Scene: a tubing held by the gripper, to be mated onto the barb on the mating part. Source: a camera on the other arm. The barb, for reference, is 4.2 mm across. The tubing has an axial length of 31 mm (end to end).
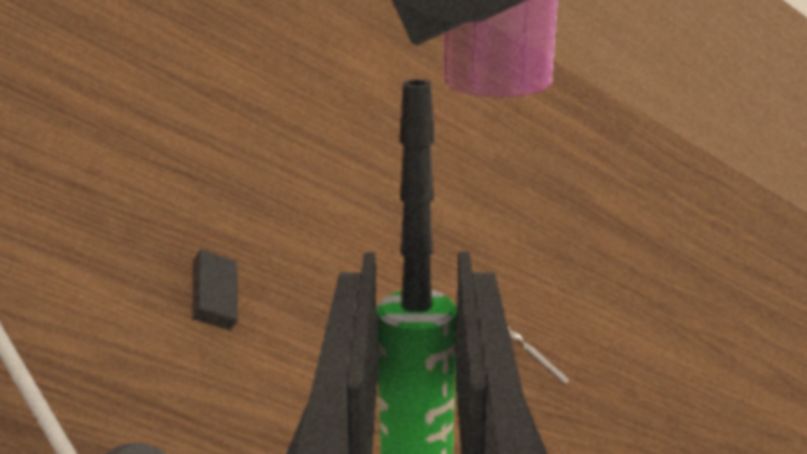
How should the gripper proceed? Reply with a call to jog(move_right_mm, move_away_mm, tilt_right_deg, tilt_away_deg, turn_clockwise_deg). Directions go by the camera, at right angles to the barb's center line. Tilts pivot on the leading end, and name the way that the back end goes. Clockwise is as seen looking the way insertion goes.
jog(-8.2, 21.4, 0, 0, 0)
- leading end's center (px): [497, 82]
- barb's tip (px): [416, 83]
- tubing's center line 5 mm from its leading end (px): [499, 27]
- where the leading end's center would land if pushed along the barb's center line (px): [494, 147]
